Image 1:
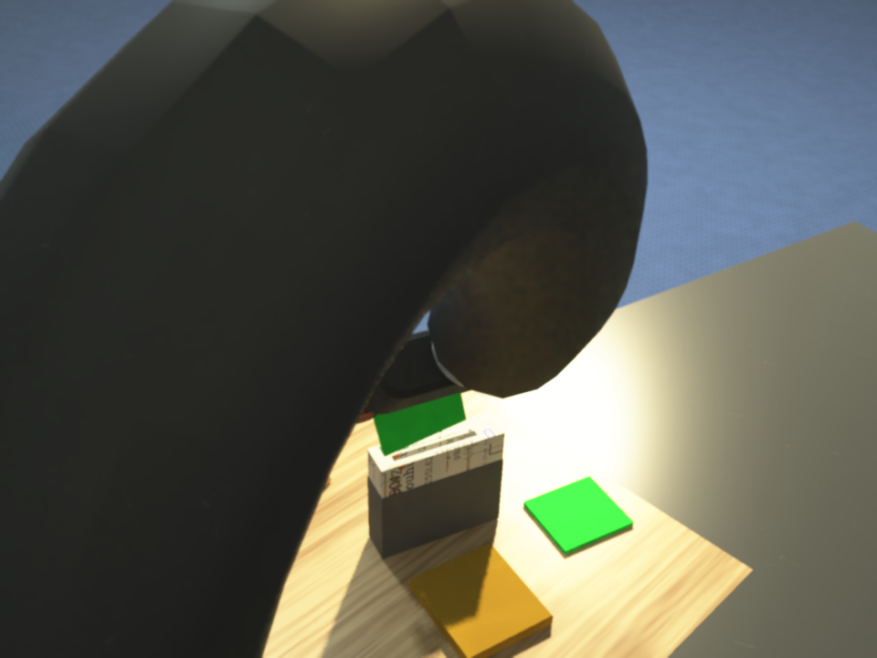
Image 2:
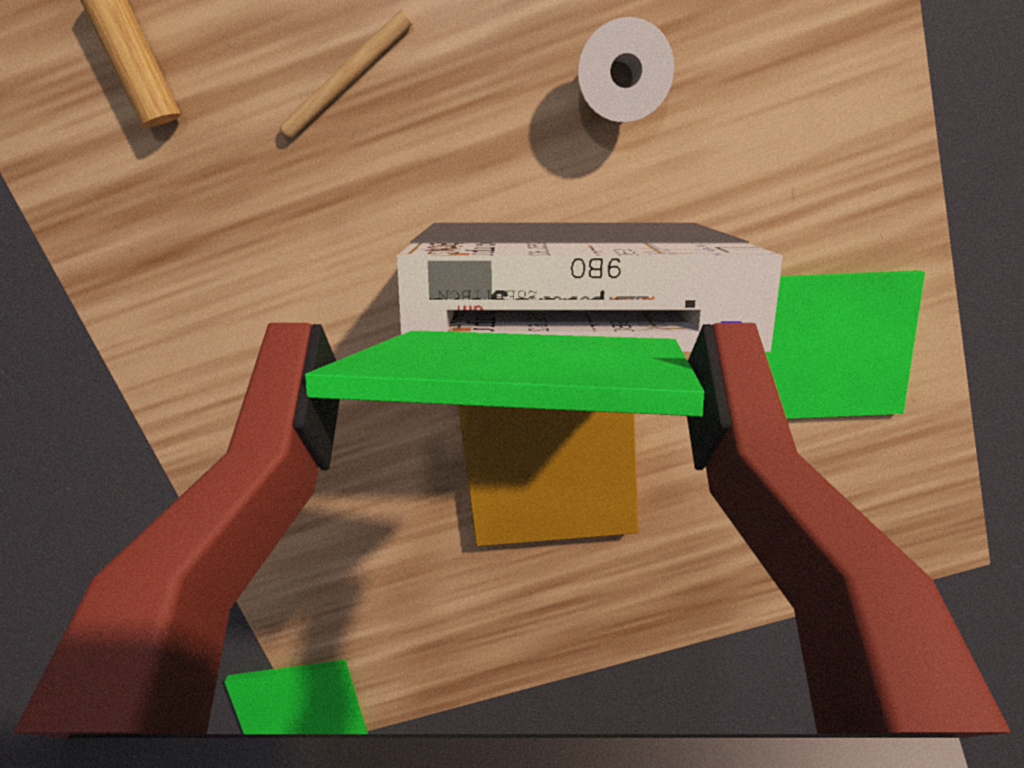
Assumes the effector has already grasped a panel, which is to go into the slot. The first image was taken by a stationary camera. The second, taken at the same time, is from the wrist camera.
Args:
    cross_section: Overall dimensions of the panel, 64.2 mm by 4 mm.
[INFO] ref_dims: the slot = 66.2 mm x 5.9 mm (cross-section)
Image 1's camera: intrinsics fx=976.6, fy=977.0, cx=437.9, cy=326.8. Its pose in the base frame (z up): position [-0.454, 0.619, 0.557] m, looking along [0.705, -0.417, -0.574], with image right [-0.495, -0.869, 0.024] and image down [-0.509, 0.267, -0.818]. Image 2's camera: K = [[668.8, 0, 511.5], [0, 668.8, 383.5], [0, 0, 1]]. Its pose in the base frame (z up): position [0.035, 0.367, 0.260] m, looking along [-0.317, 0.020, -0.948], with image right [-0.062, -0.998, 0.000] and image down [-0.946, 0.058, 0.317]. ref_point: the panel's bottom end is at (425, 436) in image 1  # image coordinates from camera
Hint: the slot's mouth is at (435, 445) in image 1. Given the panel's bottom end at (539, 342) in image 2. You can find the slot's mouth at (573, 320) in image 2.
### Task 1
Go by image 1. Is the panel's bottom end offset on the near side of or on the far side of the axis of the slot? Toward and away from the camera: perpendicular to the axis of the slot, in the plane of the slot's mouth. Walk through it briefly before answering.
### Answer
Image 1: leading end at (425, 436), slot at (435, 445)
Image 2: leading end at (539, 342), slot at (573, 320)
Let g be the gap along the axis, d the offset away from image 1's camera, and s the offset to the right in image 1
s ≈ -7.2 mm
In image 1 it looks 5.8 mm out along the axis: 0.74 g + 0.67 d = 5.8
In image 2 it looks 2.0 mm out along the axis: 0.24 g - 0.64 d + 0.73 s = 2.0
Solving: g = 13.5 mm, d = -6.3 mm
So: Near side
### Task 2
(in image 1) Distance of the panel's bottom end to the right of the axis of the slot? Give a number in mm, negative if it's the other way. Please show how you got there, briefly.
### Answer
Leading end at (425, 436), slot at (435, 445)
Gap along the axis ≈ 13.4 mm
Pushed straight in, it lands at (424, 451)
Its miss has a component of 10.2 px left
Scale that way ≈ 1.41 px/mm
Offset = 10.2 / 1.41 = 7.2 mm
So: -7.2
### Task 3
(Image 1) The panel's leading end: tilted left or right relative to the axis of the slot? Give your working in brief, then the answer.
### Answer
Leading end at (425, 436)
20 mm back along its center line: (419, 414)
If it were straight, that would be at (425, 414)
The difference has a component of 5.7 px left
At about 1.46 px/mm, that's 5.7 / 1.46 = 3.9 mm
Its back end leans asin(3.9 / 20) = 11° that way, so its leading end points right
So: Right
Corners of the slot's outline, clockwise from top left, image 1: (390, 456), (474, 430), (478, 435), (394, 461)
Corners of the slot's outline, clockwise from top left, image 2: (446, 309), (700, 309), (698, 331), (446, 331)
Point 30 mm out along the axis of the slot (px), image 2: (585, 351)
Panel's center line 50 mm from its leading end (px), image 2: (503, 384)
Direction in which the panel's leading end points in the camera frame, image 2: [0.16, -0.20, 0.97]
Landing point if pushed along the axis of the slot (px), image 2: (537, 329)
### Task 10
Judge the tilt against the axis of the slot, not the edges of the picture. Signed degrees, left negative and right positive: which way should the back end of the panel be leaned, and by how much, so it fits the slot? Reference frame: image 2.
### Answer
+9°
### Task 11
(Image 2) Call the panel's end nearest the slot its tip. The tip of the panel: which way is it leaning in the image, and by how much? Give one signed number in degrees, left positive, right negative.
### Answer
-9°
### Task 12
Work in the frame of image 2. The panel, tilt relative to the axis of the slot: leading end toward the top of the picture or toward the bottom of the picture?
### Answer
Down
